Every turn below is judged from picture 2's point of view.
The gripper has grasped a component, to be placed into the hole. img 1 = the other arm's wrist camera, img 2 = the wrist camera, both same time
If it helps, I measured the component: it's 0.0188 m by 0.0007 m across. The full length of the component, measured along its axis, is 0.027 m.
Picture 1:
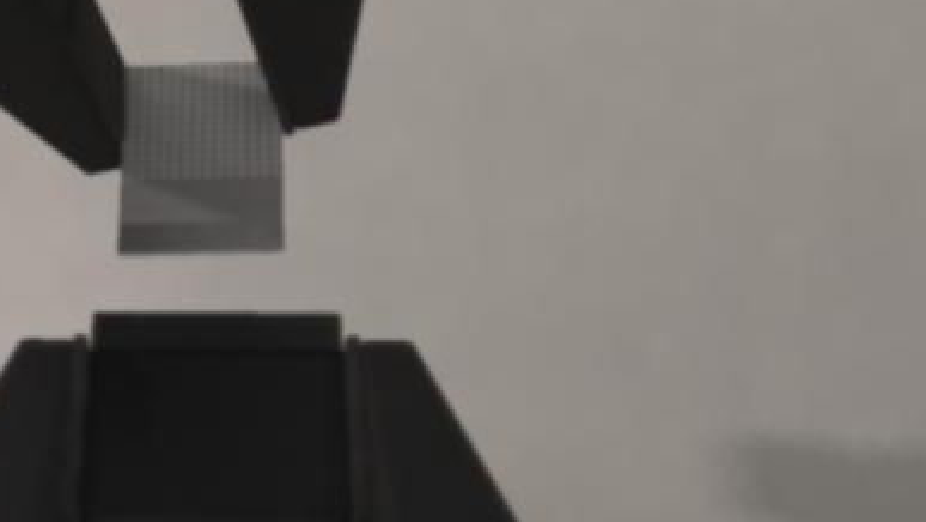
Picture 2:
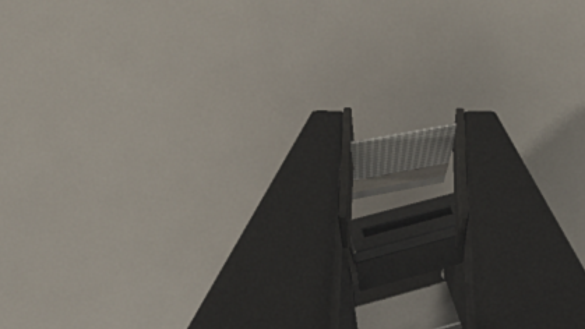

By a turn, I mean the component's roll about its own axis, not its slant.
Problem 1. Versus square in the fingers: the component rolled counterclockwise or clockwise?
counterclockwise
